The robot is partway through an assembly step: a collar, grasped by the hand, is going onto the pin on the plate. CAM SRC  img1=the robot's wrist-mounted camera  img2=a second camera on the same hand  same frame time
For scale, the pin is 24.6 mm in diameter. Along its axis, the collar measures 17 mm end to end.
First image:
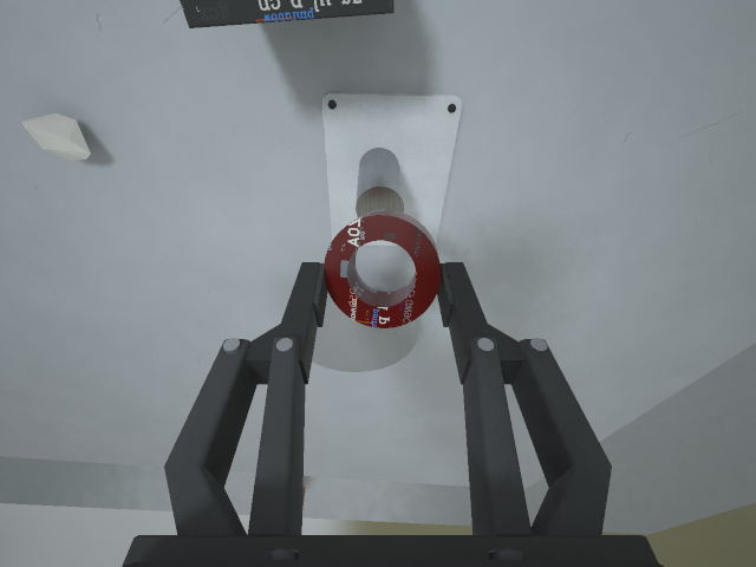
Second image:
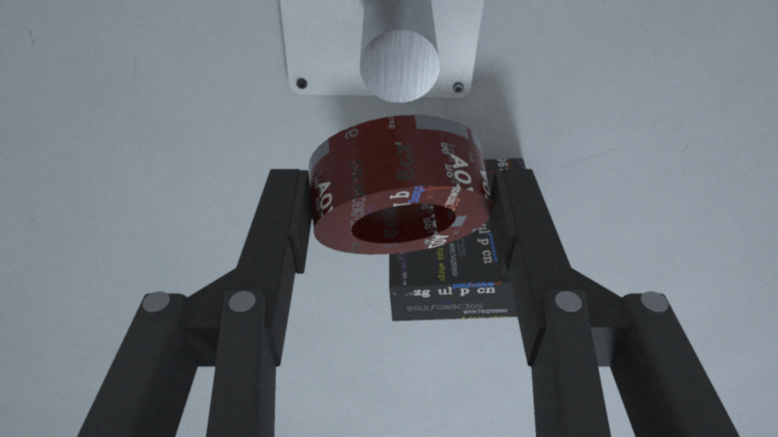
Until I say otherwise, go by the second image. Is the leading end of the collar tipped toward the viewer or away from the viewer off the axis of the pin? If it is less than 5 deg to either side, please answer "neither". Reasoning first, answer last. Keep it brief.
Leading end at (394, 161)
10 mm back along its center line: (399, 197)
If it were straight, that would be at (394, 187)
The difference has a component of 12.8 px away from the viewer
At about 3.11 px/mm, that's 12.8 / 3.11 = 4.1 mm
Its tail end leans asin(4.1 / 10) = 24° that way, so its leading end points toward the viewer
Answer: Toward

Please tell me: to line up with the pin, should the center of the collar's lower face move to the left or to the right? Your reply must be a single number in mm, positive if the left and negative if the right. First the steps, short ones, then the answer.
Leading end at (394, 161), pin at (399, 68)
Gap along the axis ≈ 44.7 mm
Pushed straight on, it lands at (393, 71)
Its miss has a component of 6.3 px to the left
Scale that way ≈ 3.24 px/mm
Offset = 6.3 / 3.24 = 1.9 mm
Answer: -1.9

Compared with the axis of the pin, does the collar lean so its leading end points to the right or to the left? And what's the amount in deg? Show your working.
Leading end at (394, 161)
10 mm back along its center line: (399, 197)
If it were straight, that would be at (394, 187)
The difference has a component of 4.8 px to the right
At about 4.15 px/mm, that's 4.8 / 4.15 = 1.2 mm
Its tail end leans asin(1.2 / 10) = 7° that way, so its leading end points to the left
Answer: 7 deg left

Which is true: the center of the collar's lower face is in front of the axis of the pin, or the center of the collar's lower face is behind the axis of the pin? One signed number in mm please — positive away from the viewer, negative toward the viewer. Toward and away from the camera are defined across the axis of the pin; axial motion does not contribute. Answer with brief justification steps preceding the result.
The second image: leading end at (394, 161), pin at (399, 68)
The first image: leading end at (385, 262), pin at (379, 209)
Let g be the gap along the axis, d the offset away from the second image's camera, and s the offset to the right in the second image
s ≈ -2.0 mm
In the second image it looks 22.5 mm out along the axis: 0.48 g + 0.88 d + 0.01 s = 22.5
In the first image it looks 21.6 mm out along the axis: 0.5 g - 0.86 d = 21.6
Solving: g = 45.0 mm, d = 1.0 mm
Answer: +1.0
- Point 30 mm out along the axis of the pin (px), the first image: (380, 244)
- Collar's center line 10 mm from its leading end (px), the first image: (383, 269)
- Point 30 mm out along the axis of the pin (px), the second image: (401, 123)
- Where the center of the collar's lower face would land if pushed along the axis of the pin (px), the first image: (383, 207)

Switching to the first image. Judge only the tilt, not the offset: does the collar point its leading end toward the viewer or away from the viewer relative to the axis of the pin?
Away

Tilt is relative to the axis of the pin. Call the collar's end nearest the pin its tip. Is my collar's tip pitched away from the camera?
Yes.
